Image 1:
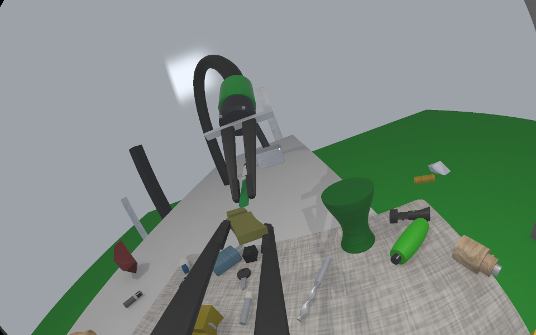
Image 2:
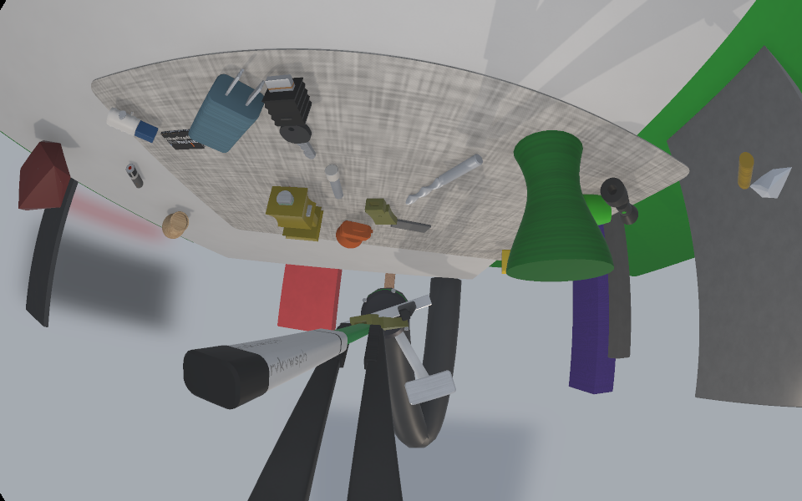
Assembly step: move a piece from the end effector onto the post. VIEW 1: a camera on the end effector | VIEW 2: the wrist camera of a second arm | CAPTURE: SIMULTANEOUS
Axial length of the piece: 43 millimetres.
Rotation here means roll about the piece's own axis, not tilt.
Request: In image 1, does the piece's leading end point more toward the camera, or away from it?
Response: away
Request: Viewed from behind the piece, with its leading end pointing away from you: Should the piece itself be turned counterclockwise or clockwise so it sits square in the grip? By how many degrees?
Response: clockwise, 13 deg
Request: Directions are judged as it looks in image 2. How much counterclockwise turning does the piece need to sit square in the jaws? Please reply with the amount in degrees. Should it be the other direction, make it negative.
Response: +13
